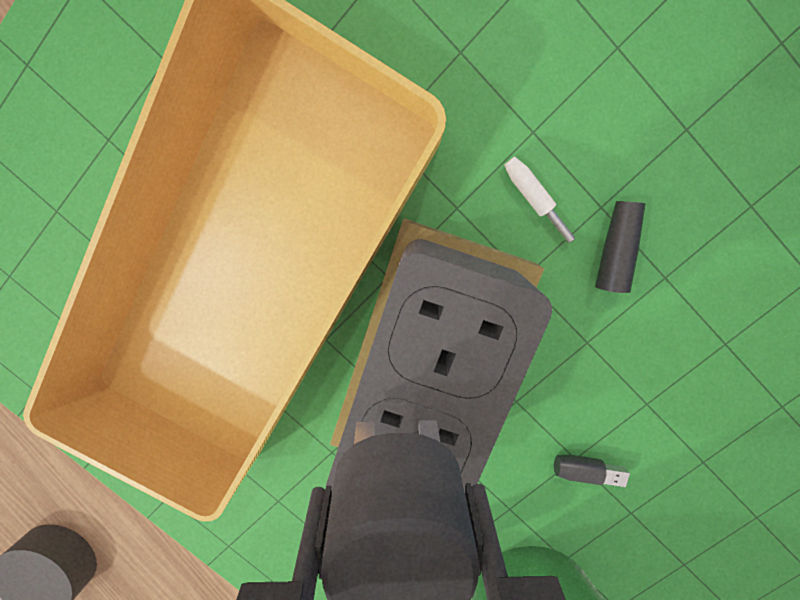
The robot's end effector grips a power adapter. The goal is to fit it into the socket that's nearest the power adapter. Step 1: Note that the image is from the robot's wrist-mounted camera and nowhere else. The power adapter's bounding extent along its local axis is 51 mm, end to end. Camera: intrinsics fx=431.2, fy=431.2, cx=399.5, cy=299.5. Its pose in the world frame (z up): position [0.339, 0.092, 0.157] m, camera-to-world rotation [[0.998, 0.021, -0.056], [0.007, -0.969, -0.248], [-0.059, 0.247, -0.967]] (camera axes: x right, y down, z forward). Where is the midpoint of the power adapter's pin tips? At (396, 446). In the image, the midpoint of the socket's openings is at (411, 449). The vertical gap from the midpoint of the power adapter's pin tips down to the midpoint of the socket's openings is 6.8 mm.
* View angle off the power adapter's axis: 41°
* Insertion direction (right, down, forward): [0.06, -0.25, 0.97]
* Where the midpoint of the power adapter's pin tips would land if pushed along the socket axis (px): (397, 435)

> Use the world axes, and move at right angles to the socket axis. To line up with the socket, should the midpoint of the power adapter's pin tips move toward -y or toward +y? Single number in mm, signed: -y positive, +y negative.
5.5

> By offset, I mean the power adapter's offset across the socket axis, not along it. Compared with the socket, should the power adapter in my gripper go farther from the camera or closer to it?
It should go farther from the camera.

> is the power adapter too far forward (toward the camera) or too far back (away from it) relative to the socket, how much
too far forward, 5.1 mm

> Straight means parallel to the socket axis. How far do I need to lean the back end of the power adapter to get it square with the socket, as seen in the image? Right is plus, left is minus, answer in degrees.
-5°

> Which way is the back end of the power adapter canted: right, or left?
It's canted right.

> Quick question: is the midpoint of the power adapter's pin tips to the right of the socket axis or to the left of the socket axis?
Left

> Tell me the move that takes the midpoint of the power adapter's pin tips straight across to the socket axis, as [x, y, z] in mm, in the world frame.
[5.2, -5.5, 0.0]

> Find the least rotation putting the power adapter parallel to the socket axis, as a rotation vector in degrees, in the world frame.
[-8, -5, 0]

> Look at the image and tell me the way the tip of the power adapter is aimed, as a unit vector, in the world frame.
[-0.09, 0.14, -0.99]

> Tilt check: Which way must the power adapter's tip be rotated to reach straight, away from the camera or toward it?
The tip must be rotated 7° away from the camera.

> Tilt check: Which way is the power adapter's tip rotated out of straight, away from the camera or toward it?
The tip is rotated 7° toward the camera.

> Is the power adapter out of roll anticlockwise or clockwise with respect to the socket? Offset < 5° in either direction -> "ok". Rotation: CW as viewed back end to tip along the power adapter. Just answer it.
Anticlockwise

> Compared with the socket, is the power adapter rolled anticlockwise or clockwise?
Anticlockwise
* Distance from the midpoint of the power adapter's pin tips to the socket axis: 7.5 mm
